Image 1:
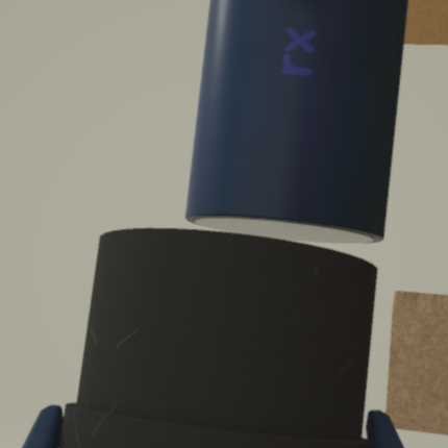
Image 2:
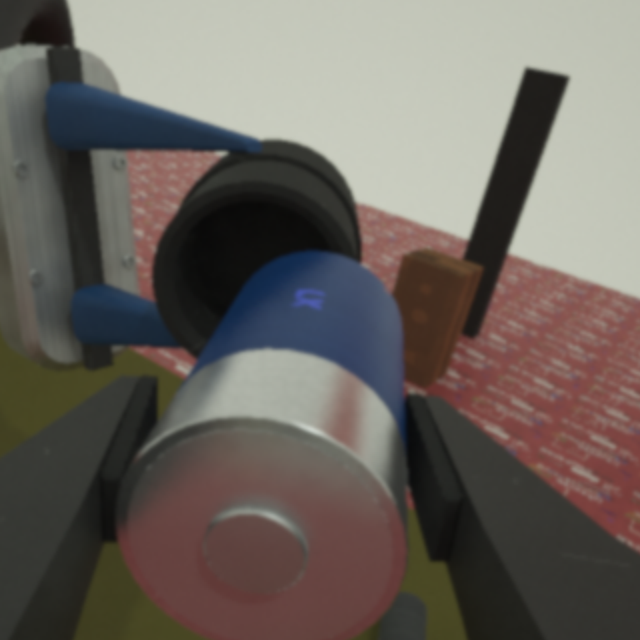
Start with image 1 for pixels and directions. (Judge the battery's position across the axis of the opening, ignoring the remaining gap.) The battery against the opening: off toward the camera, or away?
away

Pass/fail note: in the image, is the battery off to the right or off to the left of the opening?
Off to the right

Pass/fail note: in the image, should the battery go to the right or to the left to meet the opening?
To the left

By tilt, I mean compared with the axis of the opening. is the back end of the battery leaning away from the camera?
no

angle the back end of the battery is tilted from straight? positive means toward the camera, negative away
+5°

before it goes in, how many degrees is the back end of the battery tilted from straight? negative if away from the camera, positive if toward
+5°
